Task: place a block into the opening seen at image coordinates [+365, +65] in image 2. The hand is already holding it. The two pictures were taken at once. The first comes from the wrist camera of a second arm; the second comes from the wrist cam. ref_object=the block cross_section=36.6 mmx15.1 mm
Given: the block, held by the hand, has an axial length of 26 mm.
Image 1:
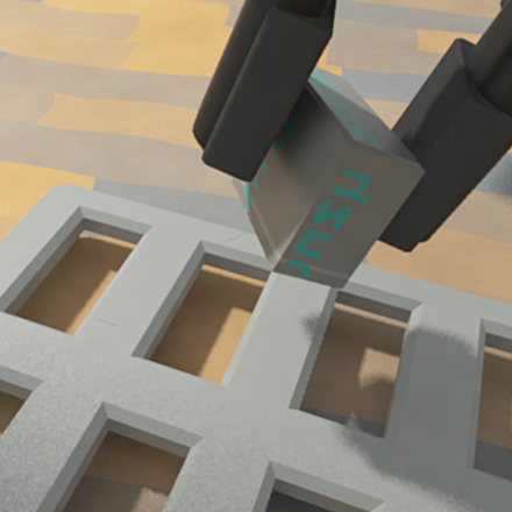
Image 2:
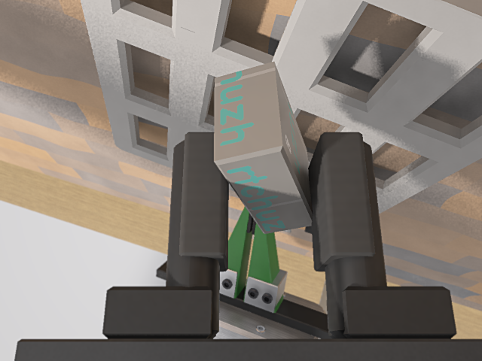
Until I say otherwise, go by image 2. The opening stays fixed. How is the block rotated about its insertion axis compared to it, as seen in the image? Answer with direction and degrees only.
counterclockwise 30.9 degrees
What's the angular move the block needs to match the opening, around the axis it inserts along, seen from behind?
30.9 degrees clockwise
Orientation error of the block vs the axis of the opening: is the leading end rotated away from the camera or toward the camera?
away
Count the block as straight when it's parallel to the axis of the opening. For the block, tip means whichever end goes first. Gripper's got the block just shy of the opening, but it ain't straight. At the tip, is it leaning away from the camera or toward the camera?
Away
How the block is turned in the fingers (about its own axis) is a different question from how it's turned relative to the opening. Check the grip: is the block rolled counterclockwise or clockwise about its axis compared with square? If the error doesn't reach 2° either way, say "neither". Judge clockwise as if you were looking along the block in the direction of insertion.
counterclockwise
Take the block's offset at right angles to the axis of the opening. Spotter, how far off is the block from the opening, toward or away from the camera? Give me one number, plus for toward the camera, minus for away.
+3.4 mm
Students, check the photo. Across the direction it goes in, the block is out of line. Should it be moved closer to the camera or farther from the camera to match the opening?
Farther
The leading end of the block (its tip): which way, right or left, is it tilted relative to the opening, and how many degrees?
Left, 18.9°
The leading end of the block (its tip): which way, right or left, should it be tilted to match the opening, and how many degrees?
Right, 18.9°
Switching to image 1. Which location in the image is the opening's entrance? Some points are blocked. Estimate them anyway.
(361, 350)
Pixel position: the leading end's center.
(277, 225)
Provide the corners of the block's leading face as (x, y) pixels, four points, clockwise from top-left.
(227, 171), (281, 188), (335, 288), (273, 272)
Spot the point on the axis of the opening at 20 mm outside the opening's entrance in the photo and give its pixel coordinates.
(385, 284)
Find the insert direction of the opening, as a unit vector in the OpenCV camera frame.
[-0.04, 0.70, 0.71]
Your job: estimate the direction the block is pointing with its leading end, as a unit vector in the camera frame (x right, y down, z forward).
[-0.40, 0.73, 0.56]
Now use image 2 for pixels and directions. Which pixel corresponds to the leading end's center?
(265, 115)
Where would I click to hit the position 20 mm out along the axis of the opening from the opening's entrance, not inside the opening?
(351, 121)
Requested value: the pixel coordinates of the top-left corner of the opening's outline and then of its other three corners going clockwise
(366, 8), (431, 34), (364, 108), (315, 89)
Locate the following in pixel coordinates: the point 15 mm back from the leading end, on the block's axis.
(268, 160)
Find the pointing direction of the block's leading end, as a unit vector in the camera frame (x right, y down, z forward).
[-0.03, -0.84, 0.55]
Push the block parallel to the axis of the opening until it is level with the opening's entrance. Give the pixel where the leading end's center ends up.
(292, 38)
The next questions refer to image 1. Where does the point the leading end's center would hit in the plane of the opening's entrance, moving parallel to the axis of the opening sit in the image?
(260, 321)
